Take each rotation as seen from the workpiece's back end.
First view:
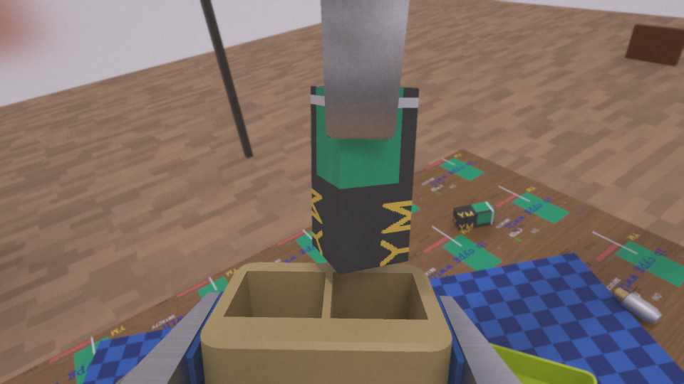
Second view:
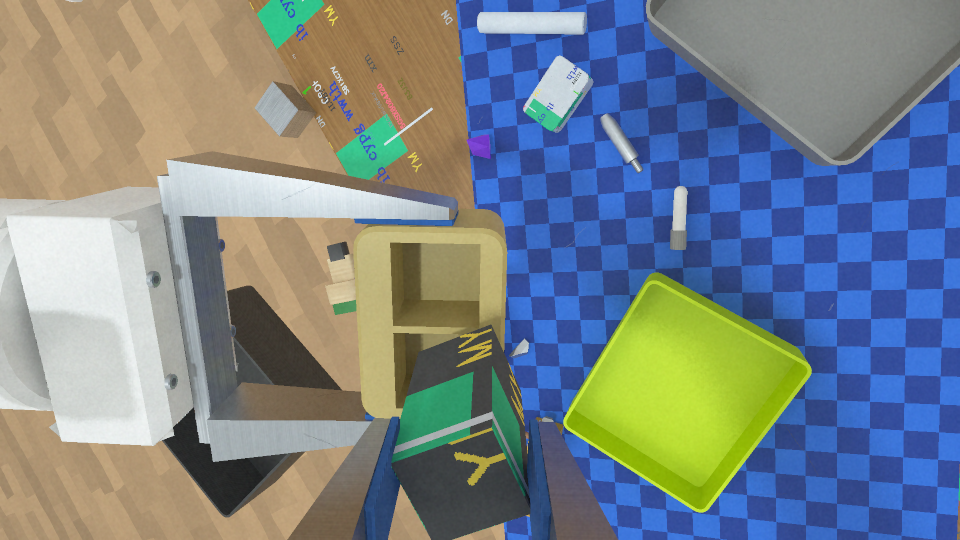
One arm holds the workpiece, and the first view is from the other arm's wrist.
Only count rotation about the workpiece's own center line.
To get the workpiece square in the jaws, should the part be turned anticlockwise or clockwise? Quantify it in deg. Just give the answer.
clockwise, 24°
